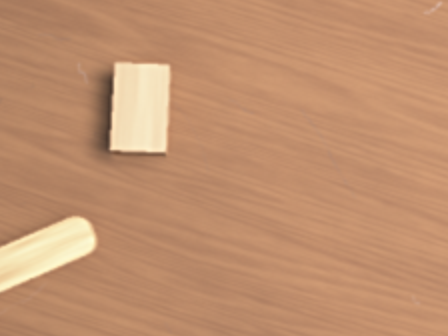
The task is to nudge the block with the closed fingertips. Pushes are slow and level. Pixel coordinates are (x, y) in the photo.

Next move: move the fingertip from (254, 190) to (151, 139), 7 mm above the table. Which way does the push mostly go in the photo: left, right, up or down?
left

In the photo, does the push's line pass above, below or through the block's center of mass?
Below it

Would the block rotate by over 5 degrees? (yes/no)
yes
